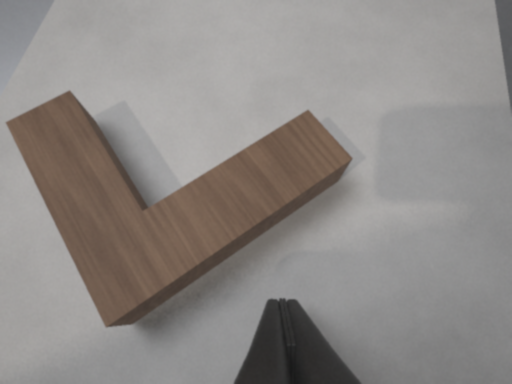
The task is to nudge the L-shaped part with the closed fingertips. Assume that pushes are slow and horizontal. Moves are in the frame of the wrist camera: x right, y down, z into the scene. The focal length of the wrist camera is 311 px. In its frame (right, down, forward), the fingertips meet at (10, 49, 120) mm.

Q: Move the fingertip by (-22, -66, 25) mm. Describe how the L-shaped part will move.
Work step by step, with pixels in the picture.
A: The push goes from (281, 319) to (230, 157).
In the picture, it goes mostly up.
The center of mass is at (168, 198).
The push's line passes right of the center of mass.
Pushing up, right of the center of mass, turns it counterclockwise.
Answer: It slides, and turns counterclockwise by about 30° (seen from above).

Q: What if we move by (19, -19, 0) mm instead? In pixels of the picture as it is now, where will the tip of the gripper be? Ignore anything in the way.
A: (331, 270)

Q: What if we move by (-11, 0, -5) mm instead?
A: (252, 325)
